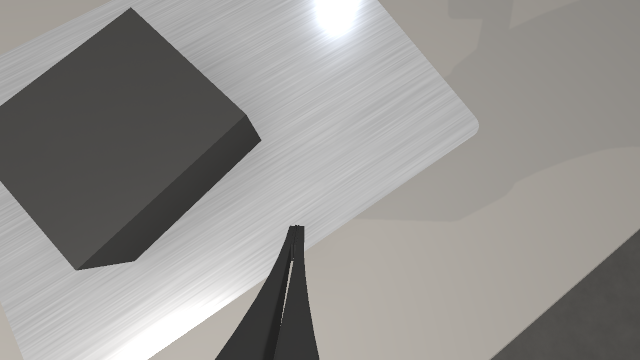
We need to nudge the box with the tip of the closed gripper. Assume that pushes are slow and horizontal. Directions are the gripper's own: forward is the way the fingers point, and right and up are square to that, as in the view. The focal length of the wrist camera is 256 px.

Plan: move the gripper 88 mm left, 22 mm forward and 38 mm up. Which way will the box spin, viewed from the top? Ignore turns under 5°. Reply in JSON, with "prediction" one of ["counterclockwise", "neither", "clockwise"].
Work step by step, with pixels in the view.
The push goes from (297, 231) to (142, 147).
In the view, it goes mostly left.
The center of mass is at (132, 138). Projected to the push's height, it's at (144, 144).
The push's line passes through the center of mass.
Pushing left, through the center of mass, slides it with almost no turn.
Answer: {"prediction": "neither"}
